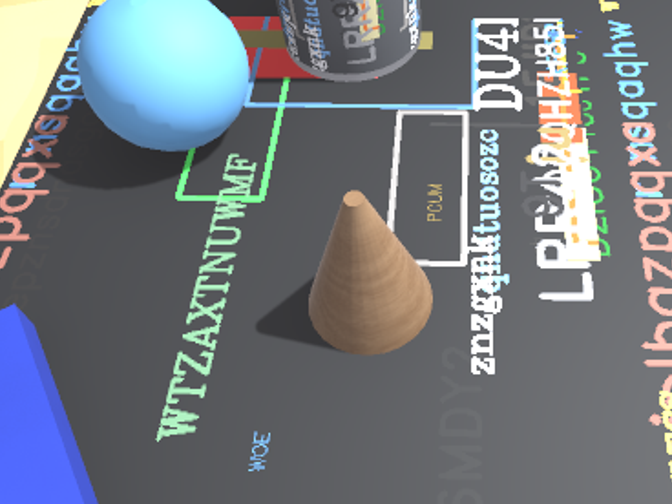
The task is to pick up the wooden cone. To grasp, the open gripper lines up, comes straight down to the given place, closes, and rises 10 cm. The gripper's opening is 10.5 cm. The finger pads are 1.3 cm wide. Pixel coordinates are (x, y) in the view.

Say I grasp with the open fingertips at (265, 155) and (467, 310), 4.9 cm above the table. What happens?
It's held firmly, and lifts cleanly.
